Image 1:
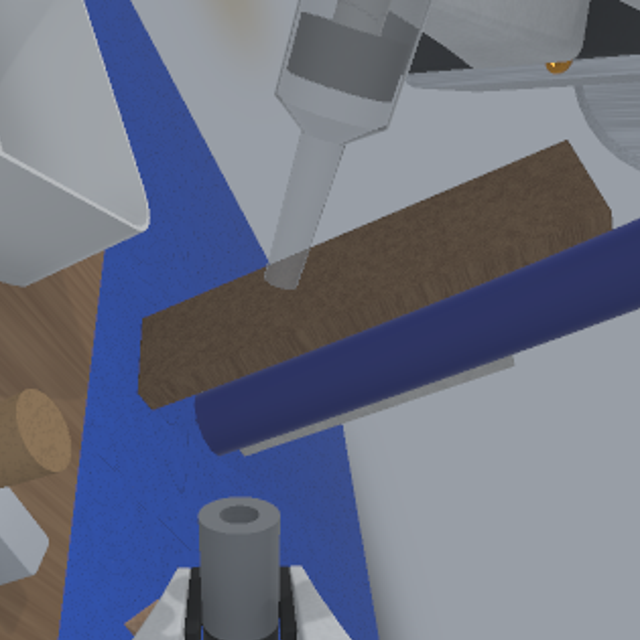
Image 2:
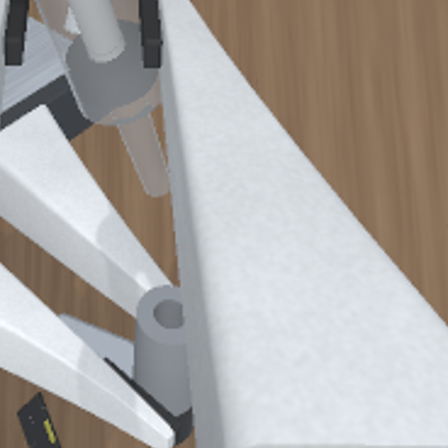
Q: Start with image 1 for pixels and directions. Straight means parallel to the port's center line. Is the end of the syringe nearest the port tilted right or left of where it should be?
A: left

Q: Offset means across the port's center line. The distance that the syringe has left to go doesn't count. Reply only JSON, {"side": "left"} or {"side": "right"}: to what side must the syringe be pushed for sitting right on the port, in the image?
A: {"side": "left"}

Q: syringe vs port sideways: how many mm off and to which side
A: 6.1 mm, right

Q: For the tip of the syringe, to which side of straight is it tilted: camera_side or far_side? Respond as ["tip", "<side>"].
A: ["tip", "far_side"]
